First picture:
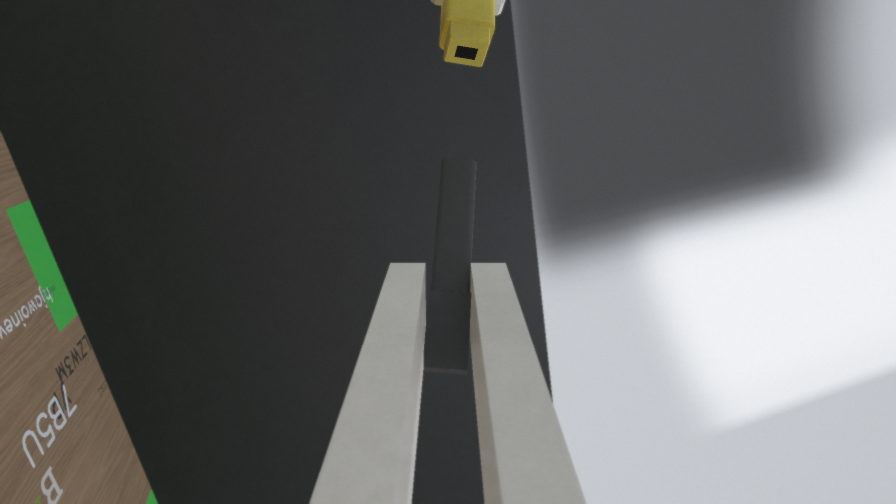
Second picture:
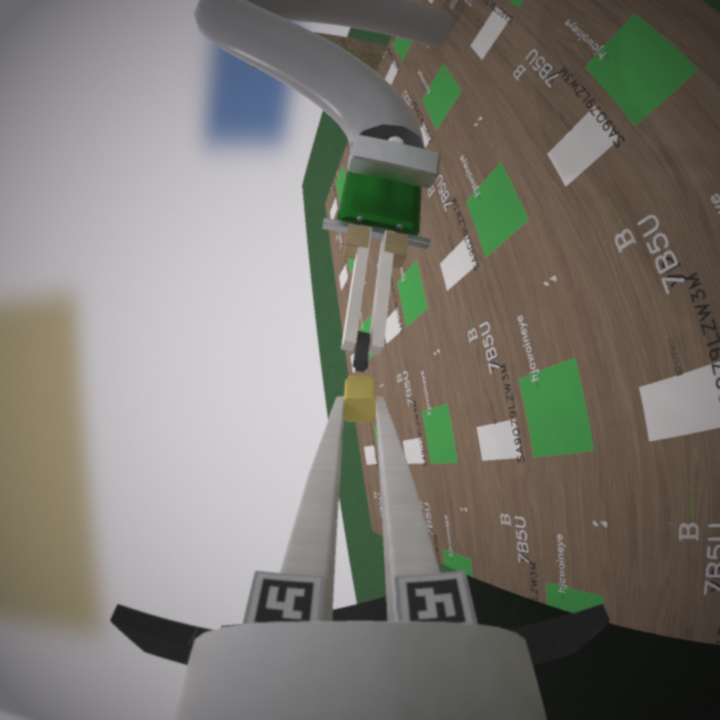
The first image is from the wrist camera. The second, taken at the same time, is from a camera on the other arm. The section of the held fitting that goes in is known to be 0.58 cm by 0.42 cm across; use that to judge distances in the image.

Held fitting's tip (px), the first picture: (459, 148)
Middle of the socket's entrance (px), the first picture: (466, 52)
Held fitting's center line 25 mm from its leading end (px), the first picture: (454, 227)
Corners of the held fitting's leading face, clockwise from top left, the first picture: (449, 143), (470, 144), (469, 153), (449, 152)
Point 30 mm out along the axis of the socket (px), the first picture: (464, 137)
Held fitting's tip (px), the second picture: (360, 368)
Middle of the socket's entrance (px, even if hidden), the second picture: (359, 383)
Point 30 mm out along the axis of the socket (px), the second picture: (359, 360)
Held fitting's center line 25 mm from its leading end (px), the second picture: (361, 353)
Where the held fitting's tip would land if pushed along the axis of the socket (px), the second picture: (360, 392)
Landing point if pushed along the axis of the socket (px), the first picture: (462, 65)
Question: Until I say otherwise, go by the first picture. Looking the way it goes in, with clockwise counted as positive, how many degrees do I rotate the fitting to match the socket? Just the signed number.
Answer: +11
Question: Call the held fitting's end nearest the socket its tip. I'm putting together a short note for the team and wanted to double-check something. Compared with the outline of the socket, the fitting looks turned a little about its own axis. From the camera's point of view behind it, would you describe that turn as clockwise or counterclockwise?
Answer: Counterclockwise
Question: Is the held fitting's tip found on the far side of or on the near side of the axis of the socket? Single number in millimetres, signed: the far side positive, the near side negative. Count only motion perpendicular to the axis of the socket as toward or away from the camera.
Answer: 5
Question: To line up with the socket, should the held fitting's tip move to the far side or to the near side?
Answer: Near side
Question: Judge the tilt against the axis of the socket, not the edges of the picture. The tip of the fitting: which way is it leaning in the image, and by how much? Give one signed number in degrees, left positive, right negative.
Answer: -2°
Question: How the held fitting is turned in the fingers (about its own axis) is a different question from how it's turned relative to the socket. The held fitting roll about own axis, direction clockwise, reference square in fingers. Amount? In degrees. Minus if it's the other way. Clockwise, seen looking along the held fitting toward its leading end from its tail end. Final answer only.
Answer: 0
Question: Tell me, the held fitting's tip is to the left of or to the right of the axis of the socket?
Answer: Left
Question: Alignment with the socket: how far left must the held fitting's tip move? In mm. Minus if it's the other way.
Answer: -1
